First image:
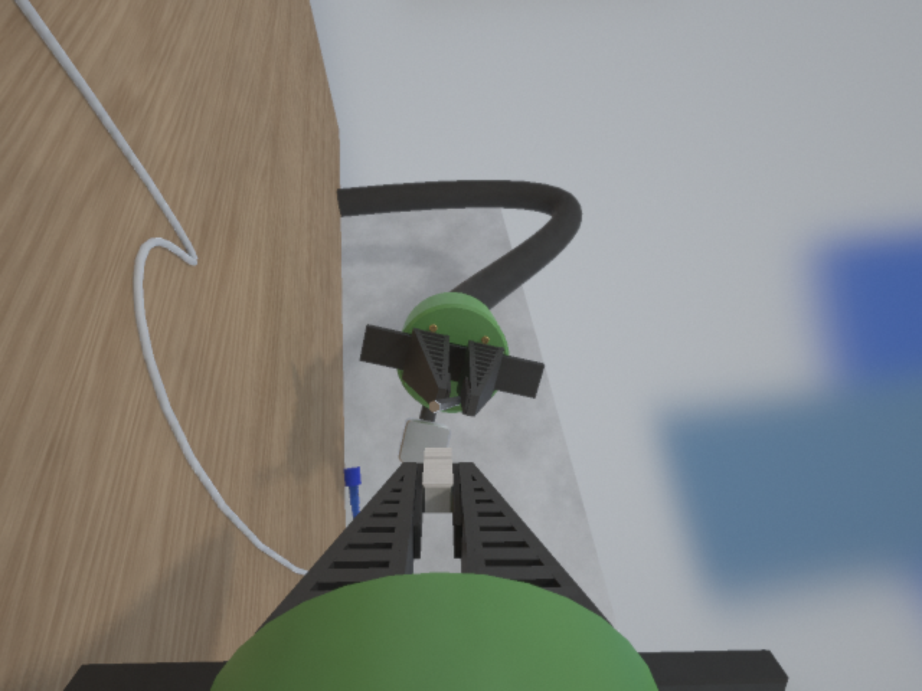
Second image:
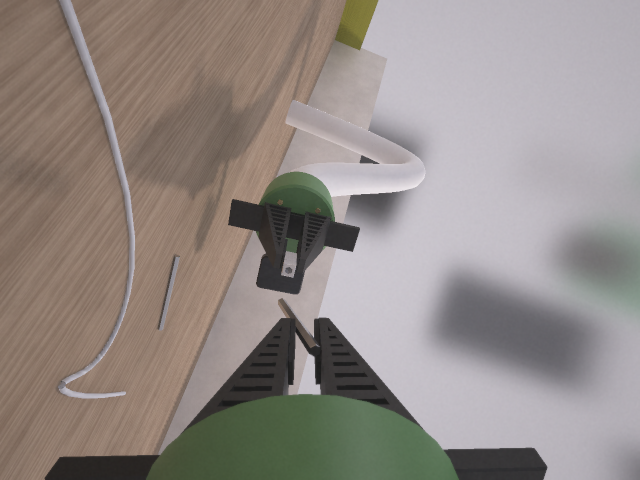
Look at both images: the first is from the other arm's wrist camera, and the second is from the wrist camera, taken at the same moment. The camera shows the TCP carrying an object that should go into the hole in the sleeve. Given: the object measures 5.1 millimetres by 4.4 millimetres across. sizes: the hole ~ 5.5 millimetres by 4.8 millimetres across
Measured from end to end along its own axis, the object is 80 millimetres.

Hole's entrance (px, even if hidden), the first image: [437, 460]
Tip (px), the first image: [434, 406]
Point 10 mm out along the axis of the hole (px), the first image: [438, 447]
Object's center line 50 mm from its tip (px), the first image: [451, 402]
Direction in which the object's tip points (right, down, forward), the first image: [-0.11, -0.08, -0.99]
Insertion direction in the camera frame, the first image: [0.04, 0.24, -0.97]
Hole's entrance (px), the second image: [288, 270]
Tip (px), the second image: [281, 301]
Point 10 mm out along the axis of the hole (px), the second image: [287, 276]
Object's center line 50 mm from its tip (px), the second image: [298, 326]
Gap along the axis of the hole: 34.0 mm
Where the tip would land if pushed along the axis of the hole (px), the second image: [284, 277]
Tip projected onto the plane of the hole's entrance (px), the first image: [433, 444]

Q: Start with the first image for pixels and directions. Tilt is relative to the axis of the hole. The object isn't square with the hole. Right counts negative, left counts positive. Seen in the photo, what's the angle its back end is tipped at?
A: -9°

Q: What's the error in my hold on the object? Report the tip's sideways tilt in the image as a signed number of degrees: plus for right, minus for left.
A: -9°

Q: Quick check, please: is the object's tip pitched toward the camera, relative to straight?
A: Yes

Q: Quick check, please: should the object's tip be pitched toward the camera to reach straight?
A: No

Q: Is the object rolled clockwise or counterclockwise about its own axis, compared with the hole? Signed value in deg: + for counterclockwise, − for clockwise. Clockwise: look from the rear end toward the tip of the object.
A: 5

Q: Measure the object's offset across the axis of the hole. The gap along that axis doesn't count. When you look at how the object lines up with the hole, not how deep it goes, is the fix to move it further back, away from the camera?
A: Yes

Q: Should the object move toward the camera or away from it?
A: away
